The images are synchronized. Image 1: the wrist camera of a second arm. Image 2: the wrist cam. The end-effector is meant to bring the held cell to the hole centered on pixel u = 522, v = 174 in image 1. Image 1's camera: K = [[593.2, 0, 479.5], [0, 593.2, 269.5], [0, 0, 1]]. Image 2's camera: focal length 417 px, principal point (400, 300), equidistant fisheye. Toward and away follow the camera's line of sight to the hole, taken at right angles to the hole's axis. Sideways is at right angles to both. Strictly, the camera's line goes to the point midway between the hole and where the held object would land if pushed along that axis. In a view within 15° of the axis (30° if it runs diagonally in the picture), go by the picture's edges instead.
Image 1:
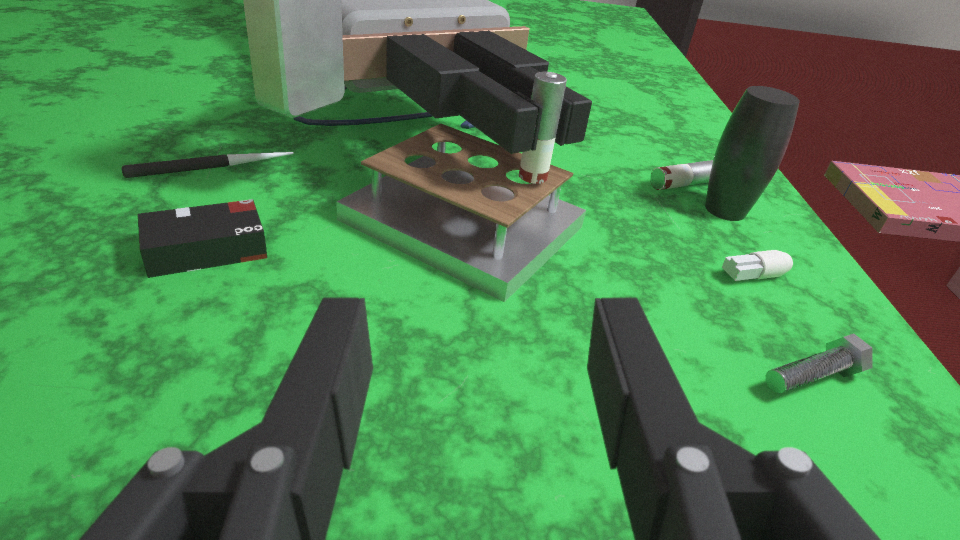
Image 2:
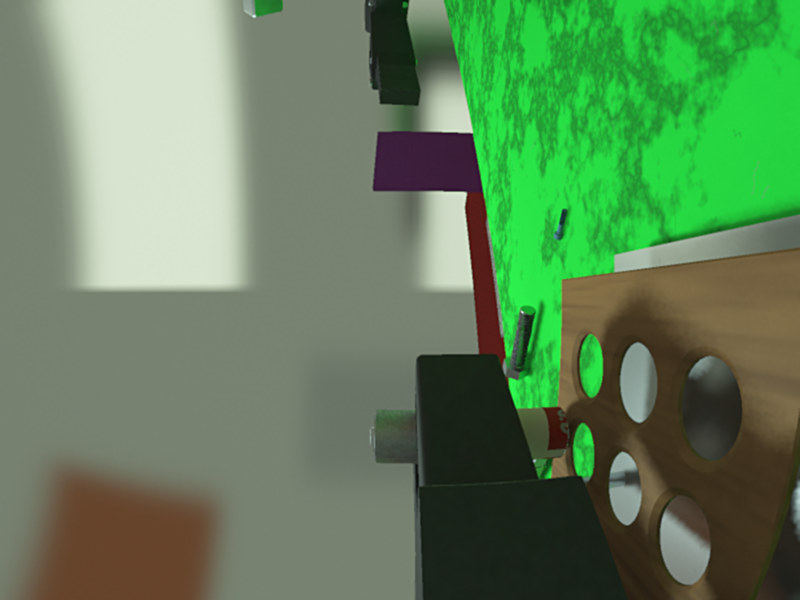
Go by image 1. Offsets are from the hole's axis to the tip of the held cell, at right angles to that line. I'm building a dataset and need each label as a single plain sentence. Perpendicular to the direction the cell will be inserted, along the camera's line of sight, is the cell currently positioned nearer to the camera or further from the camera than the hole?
It is positioned nearer to the camera.

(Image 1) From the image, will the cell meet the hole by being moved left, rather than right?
Yes
